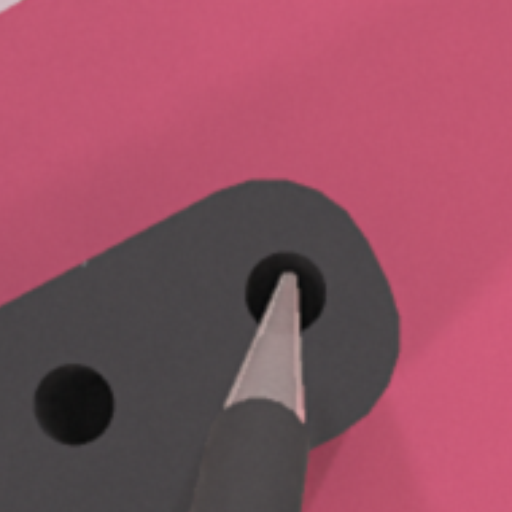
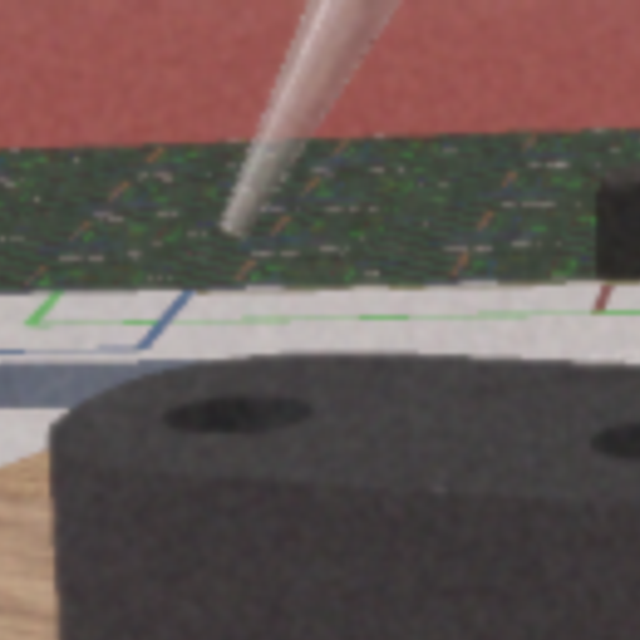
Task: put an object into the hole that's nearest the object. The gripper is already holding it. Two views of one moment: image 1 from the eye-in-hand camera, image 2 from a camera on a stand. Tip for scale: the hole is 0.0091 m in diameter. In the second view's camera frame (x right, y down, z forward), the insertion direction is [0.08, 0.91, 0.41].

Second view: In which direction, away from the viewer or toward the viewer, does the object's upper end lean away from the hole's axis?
away
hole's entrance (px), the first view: [285, 293]
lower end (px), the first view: [288, 279]
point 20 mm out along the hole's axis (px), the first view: [292, 266]
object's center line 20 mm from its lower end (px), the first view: [271, 375]
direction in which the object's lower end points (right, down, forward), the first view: [0.11, -0.63, 0.77]
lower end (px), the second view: [231, 232]
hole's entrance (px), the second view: [237, 414]
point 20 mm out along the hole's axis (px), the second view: [226, 67]
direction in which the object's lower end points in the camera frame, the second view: [-0.46, 0.87, 0.18]
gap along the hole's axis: 10.6 mm
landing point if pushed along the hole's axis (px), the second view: [237, 414]
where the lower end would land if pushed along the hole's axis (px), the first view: [285, 293]
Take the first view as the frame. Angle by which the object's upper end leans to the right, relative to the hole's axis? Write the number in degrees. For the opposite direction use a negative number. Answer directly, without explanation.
-6
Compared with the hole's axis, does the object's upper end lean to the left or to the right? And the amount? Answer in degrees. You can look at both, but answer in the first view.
6° left
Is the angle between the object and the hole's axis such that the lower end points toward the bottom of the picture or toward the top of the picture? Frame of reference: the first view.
up
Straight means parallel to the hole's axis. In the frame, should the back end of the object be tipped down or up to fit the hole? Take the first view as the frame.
up
